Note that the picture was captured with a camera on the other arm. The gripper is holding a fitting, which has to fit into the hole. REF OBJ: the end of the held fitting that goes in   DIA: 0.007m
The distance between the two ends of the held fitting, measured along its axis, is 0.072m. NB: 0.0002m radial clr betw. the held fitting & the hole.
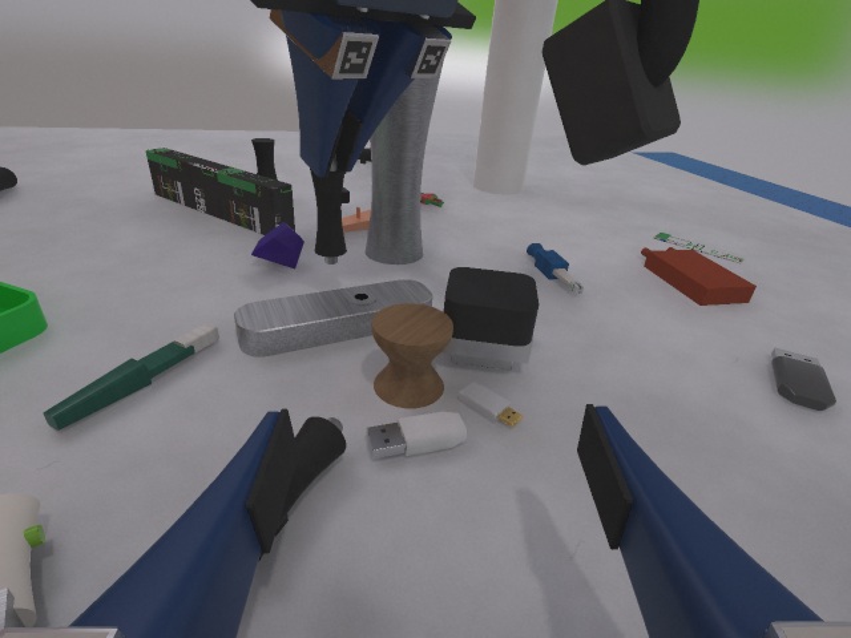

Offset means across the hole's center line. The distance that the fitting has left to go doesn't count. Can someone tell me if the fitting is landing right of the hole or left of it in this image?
It's landing left of it.
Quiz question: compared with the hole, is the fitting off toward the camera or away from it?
Away from it
